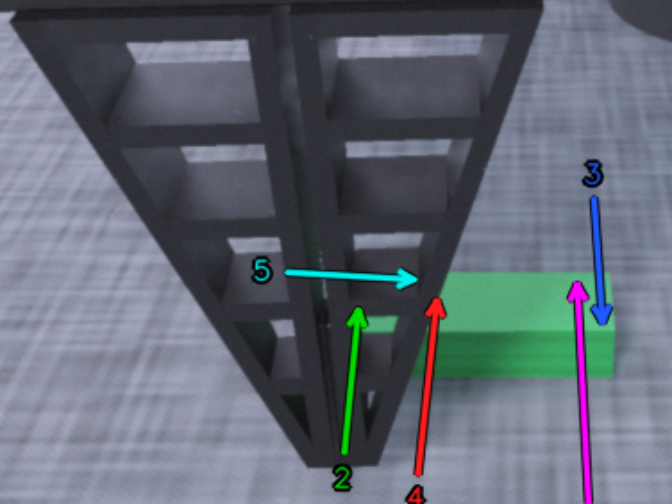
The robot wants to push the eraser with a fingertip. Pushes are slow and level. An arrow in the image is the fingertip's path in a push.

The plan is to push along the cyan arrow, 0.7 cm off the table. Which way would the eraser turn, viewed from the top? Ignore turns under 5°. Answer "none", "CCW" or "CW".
none
